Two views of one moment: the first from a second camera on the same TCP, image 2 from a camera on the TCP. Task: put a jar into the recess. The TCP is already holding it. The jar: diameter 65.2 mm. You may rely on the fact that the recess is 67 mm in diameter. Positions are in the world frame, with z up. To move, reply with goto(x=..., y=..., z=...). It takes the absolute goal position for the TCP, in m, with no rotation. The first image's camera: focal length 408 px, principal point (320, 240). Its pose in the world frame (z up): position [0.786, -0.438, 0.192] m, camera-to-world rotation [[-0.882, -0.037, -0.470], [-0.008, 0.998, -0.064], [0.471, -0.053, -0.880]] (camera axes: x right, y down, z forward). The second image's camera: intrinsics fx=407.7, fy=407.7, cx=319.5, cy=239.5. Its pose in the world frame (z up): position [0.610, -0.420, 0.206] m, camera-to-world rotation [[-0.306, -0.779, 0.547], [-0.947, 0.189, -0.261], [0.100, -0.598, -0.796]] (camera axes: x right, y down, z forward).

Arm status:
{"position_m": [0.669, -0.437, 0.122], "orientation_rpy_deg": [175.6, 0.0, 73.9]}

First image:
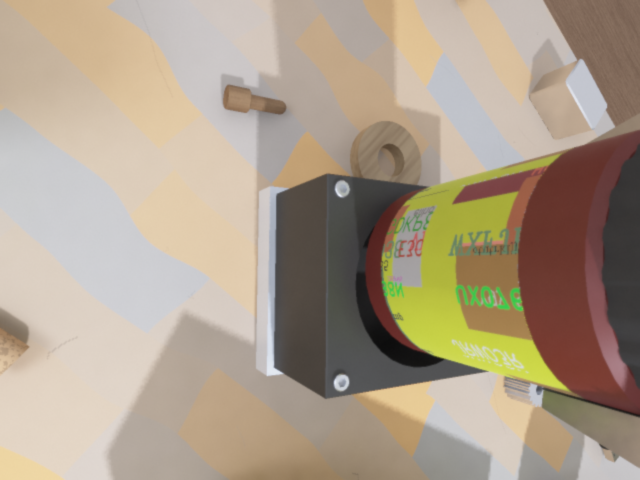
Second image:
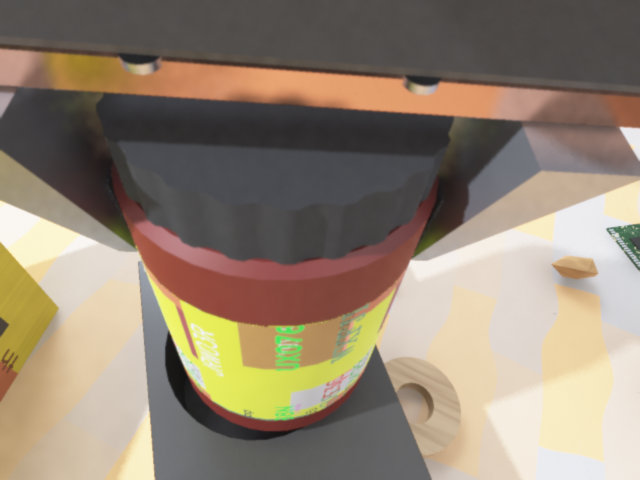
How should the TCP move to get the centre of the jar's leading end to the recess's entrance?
goto(x=0.671, y=-0.431, z=0.119)

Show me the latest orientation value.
[175.6, 0.0, 73.9]

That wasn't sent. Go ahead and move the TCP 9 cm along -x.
goto(x=0.579, y=-0.437, z=0.122)
